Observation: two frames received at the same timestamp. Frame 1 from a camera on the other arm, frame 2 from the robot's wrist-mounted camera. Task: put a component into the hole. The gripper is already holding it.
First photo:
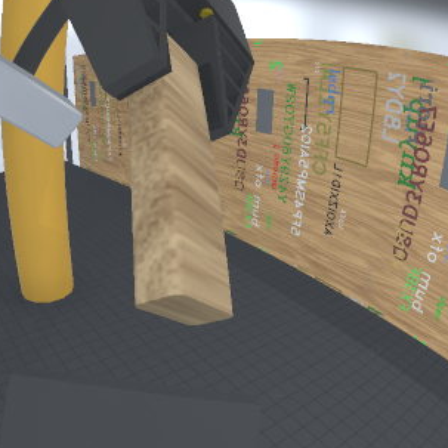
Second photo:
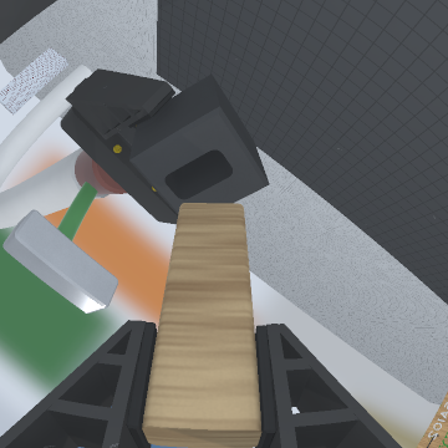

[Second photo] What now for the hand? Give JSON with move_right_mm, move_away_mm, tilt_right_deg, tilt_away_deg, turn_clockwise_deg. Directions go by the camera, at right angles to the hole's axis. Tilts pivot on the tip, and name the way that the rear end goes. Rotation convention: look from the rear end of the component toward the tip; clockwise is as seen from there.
{"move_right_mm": -3.5, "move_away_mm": -6.6, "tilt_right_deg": 5, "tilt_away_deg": 8, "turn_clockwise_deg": -31}
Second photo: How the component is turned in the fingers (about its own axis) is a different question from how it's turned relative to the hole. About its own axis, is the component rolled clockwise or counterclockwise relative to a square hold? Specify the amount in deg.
0 deg
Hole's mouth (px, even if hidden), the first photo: (142, 392)
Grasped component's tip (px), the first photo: (187, 311)
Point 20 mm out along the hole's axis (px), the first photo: (154, 304)
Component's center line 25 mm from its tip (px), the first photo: (179, 213)
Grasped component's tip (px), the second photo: (211, 216)
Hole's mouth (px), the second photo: (198, 175)
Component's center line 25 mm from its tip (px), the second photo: (209, 259)
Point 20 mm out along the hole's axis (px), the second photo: (201, 206)
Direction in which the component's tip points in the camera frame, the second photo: [0.02, -0.50, 0.86]
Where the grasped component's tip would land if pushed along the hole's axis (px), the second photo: (208, 187)
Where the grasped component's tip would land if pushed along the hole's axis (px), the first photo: (177, 396)
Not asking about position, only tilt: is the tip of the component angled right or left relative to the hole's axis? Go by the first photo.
Right
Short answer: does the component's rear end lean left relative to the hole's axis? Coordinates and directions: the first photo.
Yes
